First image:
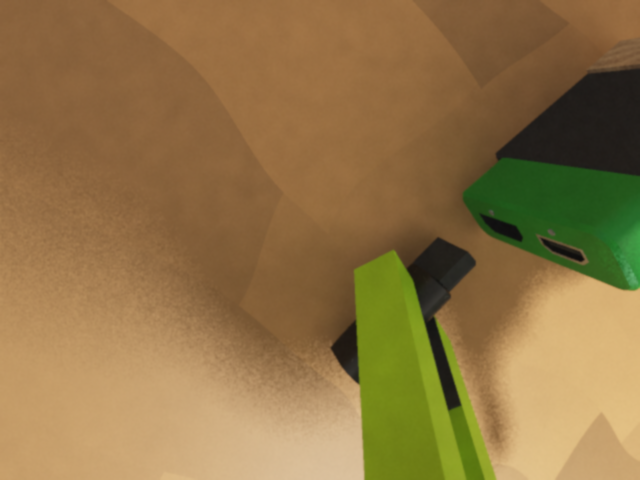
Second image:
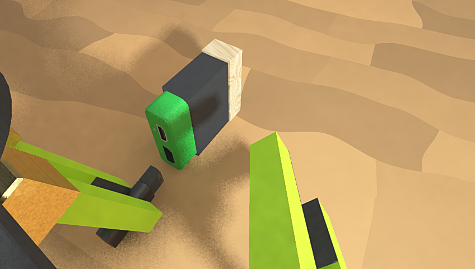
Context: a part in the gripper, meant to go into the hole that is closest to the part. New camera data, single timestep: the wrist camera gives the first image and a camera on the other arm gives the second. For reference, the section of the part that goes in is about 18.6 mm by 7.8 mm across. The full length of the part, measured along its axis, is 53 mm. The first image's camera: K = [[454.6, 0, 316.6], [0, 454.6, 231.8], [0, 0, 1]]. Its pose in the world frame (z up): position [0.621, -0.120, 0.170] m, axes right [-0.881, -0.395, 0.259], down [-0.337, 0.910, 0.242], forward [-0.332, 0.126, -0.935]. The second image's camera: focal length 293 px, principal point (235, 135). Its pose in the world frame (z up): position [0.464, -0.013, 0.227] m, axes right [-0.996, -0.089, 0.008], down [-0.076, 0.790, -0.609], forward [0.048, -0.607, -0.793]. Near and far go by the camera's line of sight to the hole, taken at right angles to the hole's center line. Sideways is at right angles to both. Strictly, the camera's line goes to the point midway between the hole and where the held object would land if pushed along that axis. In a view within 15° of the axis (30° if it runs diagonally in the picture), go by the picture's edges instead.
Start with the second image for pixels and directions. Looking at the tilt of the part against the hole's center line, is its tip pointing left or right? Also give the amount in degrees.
left, 4.6°

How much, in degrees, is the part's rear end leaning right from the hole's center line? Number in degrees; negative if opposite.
4.6
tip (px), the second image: (158, 174)
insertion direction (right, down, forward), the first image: [0.76, -0.65, 0.04]
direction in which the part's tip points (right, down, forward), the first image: [0.70, -0.71, 0.01]
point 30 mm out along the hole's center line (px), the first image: (431, 289)

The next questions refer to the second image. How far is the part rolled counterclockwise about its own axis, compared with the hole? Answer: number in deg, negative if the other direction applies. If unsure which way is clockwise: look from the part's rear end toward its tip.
0.5
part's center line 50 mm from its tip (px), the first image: (353, 358)

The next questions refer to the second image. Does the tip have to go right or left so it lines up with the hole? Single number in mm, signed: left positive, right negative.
3

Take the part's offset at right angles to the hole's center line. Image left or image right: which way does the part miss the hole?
Image right
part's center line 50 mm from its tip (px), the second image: (109, 236)
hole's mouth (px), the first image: (501, 228)
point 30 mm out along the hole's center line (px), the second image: (139, 186)
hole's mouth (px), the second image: (169, 155)

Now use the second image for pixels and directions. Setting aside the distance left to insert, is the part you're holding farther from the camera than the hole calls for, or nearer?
Farther
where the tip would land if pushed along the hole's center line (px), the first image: (490, 223)
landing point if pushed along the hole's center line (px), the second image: (170, 160)
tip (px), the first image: (458, 251)

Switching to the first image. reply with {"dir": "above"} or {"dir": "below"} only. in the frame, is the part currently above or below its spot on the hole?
{"dir": "above"}

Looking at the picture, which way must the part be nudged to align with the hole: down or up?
Down

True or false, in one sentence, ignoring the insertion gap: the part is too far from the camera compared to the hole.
True, it is too far from the camera.

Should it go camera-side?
Yes.
